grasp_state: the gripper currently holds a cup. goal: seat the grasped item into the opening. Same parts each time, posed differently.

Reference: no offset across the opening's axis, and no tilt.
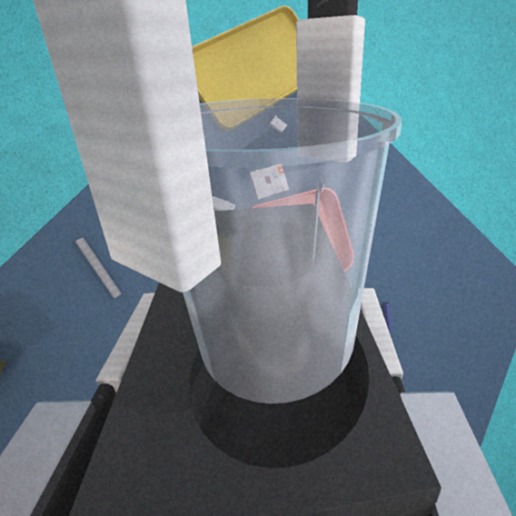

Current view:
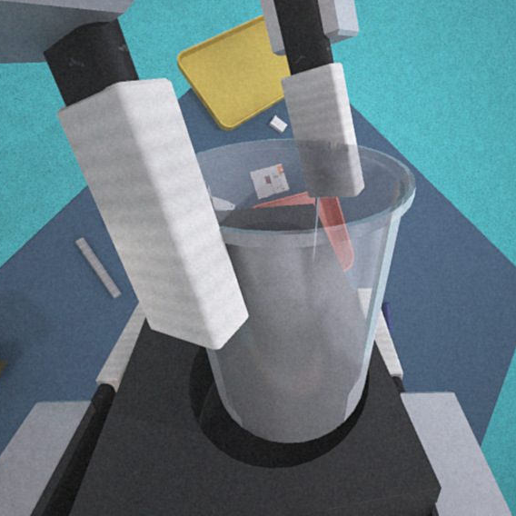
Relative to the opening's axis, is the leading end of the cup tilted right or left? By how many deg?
Left, 0.1°
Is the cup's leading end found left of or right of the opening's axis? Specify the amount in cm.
Right, 0.31 cm
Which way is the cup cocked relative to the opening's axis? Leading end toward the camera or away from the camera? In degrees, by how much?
Away, 0.1°
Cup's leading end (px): [290, 359]
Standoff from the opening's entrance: 0.29 cm

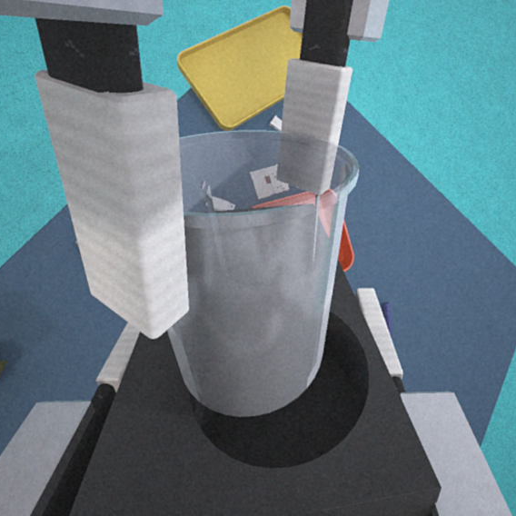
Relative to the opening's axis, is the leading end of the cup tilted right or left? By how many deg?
Left, 1.1°
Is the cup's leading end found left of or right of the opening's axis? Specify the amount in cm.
Left, 0.71 cm
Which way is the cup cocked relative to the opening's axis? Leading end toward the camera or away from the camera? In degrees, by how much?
Away, 1.3°
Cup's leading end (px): [253, 341]
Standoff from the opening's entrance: 0.42 cm

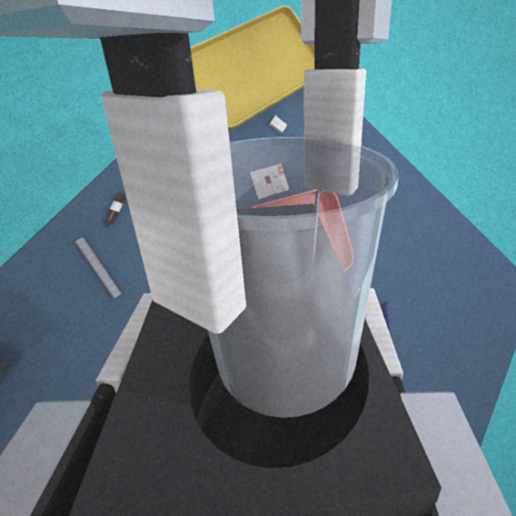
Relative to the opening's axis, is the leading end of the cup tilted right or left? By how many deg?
0.0°
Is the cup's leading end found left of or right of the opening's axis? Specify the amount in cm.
Right, 0.23 cm
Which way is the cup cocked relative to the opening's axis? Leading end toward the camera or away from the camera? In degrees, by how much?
0.0°
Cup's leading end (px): [286, 344]
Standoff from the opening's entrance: 0.20 cm
